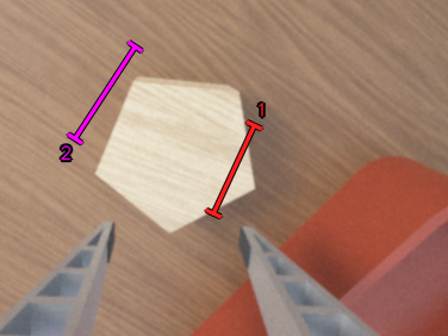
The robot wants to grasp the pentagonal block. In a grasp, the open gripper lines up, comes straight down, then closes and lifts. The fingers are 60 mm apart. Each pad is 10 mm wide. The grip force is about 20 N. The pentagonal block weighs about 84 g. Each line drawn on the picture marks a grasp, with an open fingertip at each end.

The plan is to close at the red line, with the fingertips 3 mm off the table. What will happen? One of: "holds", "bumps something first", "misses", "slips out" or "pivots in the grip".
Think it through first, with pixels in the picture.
Open fingertips: (213, 213) and (254, 125)
Way in: clear.
The fingers overlap it by 27 mm from their tips.
They meet a corner or a slope.
That's too steep for friction to hold.
Answer: slips out
